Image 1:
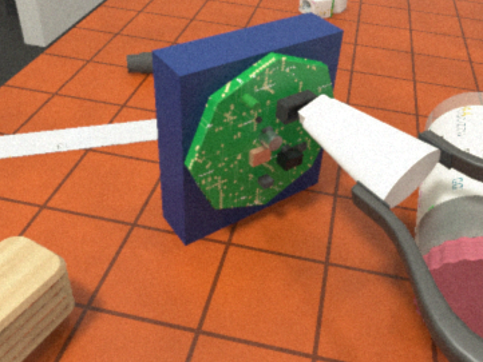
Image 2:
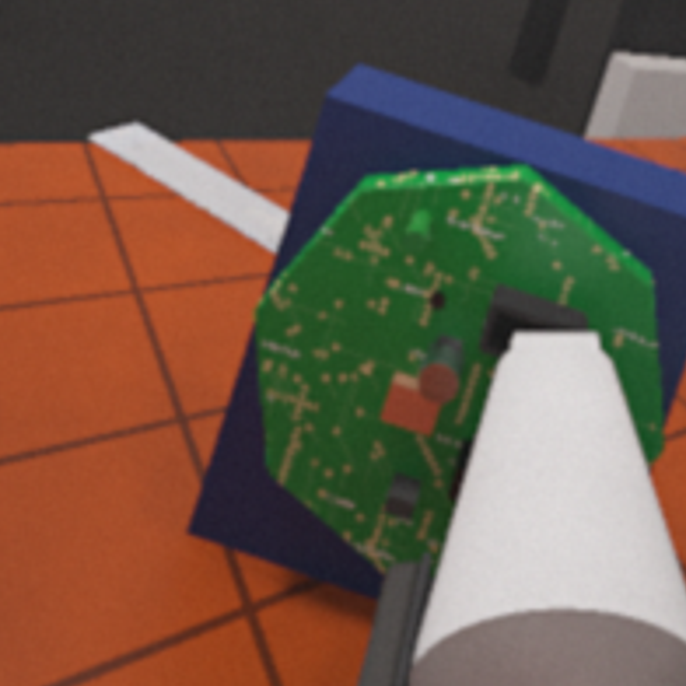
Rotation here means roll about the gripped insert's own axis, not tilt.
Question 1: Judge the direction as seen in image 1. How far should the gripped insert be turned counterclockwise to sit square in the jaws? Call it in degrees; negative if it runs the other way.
0
